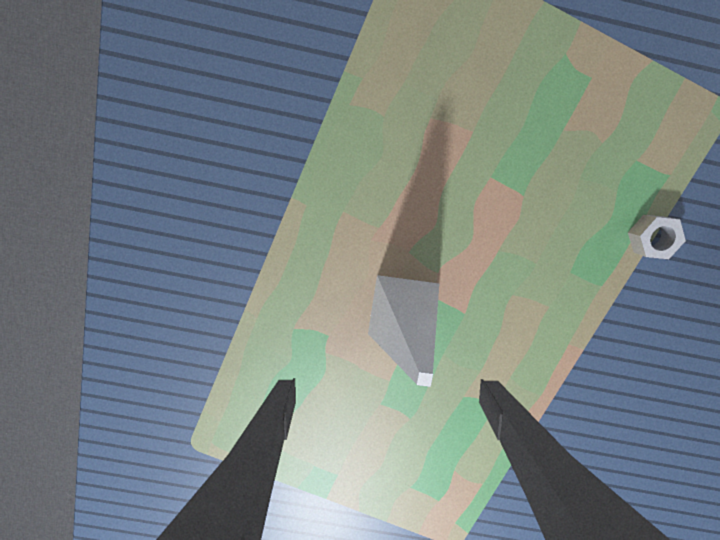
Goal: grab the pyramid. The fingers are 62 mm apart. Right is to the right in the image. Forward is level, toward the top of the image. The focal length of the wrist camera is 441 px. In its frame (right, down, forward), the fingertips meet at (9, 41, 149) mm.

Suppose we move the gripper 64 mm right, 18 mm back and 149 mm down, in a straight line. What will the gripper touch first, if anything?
Nothing

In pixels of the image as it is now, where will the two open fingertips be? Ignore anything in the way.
(420, 300) and (511, 301)

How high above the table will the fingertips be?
76 mm

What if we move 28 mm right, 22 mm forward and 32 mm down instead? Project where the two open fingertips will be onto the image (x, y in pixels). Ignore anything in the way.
(376, 299) and (532, 299)

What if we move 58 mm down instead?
(312, 326) and (445, 326)

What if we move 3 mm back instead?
(296, 397) and (478, 397)

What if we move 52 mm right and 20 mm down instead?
(438, 362) and (599, 362)

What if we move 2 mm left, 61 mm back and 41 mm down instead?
(307, 463) and (441, 463)

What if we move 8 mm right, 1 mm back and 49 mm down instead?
(329, 335) and (468, 335)

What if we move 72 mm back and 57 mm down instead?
(316, 460) and (439, 460)
